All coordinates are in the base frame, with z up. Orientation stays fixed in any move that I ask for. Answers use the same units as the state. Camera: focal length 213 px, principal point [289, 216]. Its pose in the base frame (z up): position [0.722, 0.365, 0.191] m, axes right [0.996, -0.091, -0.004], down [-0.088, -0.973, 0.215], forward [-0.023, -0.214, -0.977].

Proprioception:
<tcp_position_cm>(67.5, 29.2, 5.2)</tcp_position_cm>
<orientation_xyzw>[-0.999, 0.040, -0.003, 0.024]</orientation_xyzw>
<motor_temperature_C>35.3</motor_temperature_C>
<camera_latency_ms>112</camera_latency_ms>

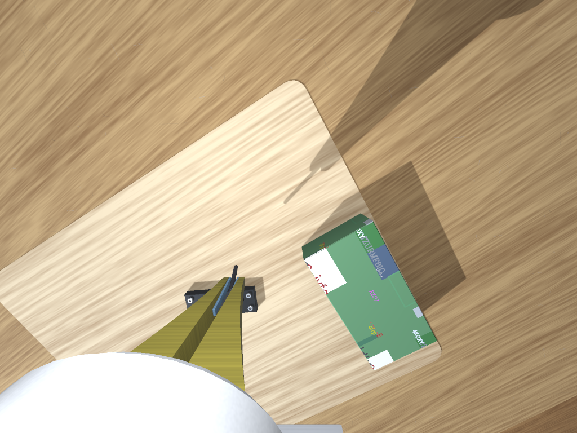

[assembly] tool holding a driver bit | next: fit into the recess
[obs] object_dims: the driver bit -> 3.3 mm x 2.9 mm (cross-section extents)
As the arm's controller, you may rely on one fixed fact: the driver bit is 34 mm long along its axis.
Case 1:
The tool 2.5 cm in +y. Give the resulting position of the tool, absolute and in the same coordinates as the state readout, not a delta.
(67.5, 31.7, 5.2)
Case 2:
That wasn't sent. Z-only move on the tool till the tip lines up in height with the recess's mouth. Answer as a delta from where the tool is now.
(0.0, 0.0, -2.5)
